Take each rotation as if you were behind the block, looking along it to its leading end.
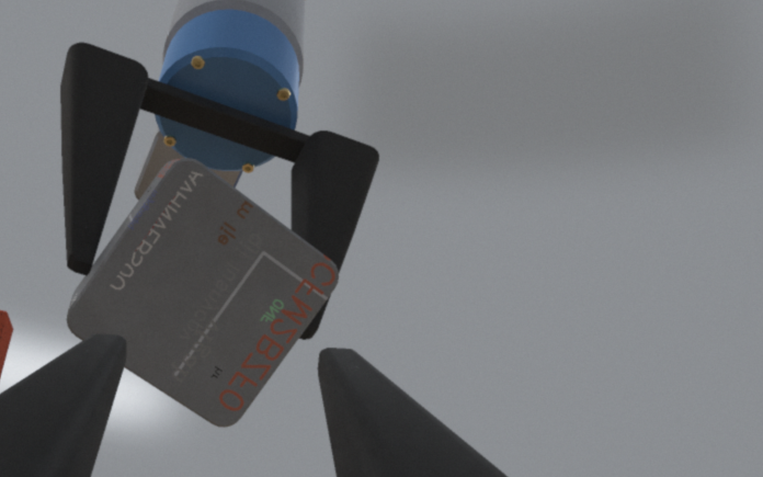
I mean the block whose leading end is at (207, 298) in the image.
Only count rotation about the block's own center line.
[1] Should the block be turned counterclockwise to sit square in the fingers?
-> No
